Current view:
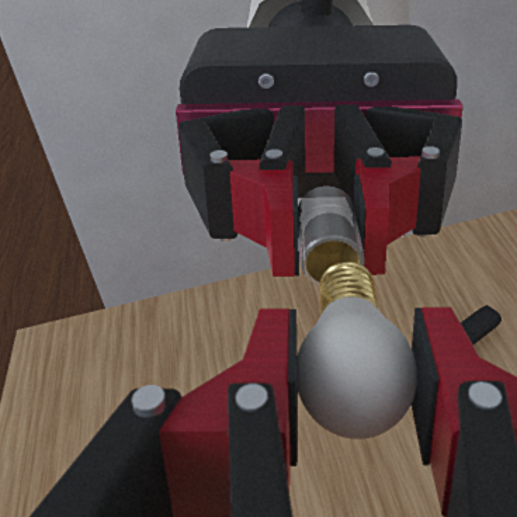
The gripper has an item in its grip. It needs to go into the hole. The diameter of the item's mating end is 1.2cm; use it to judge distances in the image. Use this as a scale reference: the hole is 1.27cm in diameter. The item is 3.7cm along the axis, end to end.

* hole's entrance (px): (332, 263)
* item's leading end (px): (346, 282)
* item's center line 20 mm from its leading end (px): (353, 349)
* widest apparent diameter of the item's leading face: 52 px
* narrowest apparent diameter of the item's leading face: 42 px
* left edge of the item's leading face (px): (320, 285)
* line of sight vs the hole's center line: 37.6°
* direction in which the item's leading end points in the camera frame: [0.00, -0.44, 0.90]
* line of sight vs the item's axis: 38.5°
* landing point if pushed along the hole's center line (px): (342, 254)
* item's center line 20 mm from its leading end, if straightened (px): (357, 350)
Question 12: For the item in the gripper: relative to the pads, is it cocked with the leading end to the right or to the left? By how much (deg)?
0.0°
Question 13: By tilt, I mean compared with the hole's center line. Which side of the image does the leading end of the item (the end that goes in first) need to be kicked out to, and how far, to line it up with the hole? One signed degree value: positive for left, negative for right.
2.1°
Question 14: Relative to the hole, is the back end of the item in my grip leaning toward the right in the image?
No
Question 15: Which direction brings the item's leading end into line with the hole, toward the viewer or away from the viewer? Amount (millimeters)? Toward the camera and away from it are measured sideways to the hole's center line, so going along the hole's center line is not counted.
2.0 mm away
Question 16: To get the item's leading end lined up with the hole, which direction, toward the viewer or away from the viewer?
away
